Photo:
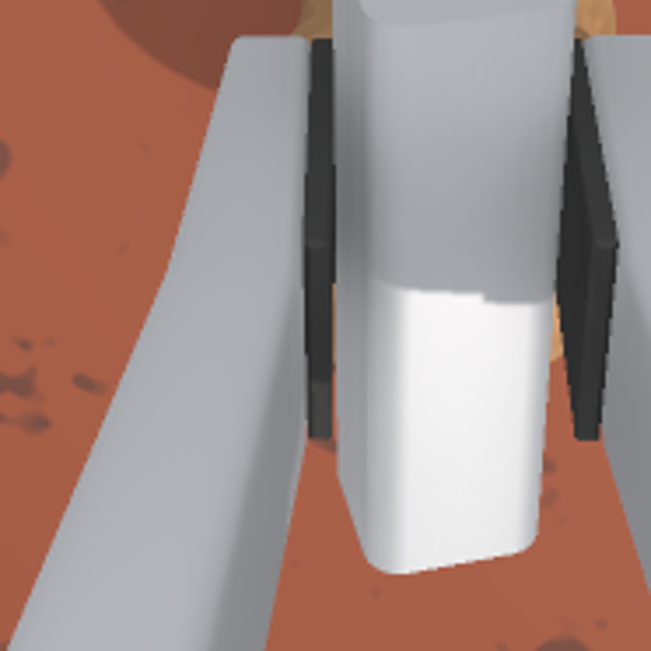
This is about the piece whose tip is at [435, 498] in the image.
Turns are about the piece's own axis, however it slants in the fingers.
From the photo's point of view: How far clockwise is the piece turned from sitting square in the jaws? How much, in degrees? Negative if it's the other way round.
-14
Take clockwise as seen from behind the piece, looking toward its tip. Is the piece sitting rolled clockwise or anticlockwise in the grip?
anticlockwise
